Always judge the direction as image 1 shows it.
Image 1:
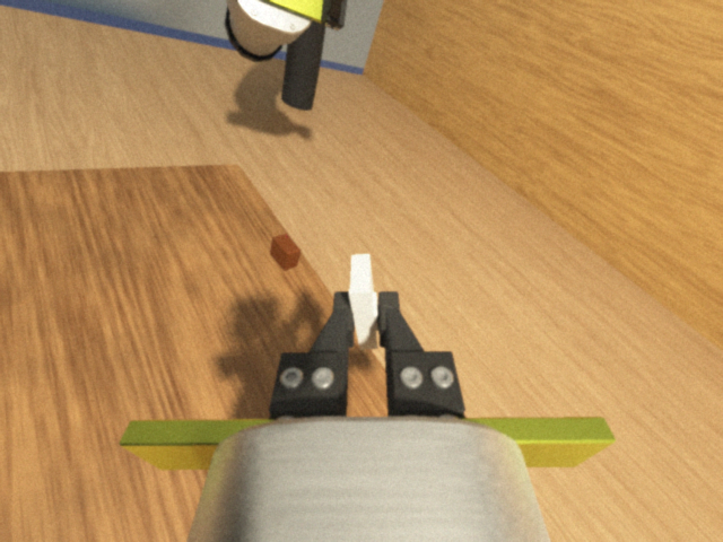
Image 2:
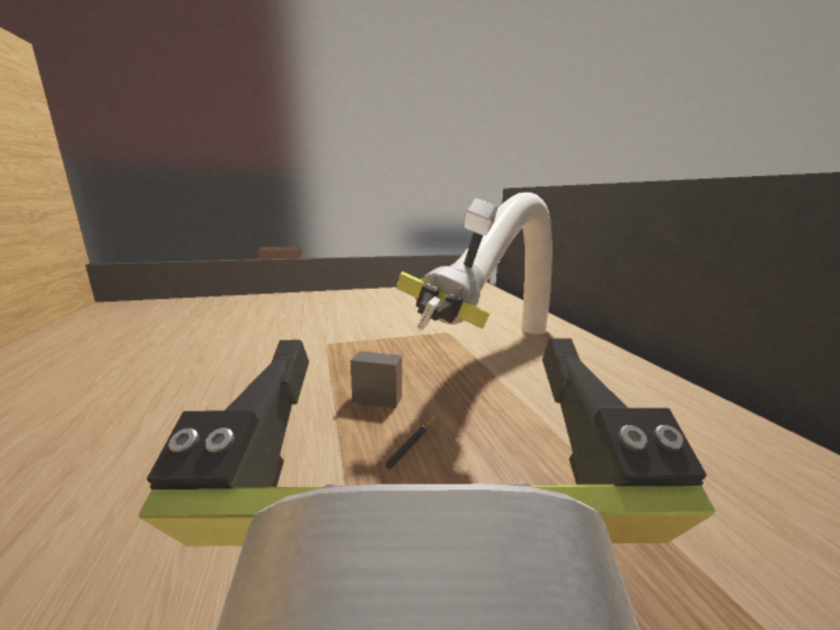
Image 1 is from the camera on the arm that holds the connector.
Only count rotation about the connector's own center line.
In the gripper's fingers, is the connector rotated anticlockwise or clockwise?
Anticlockwise
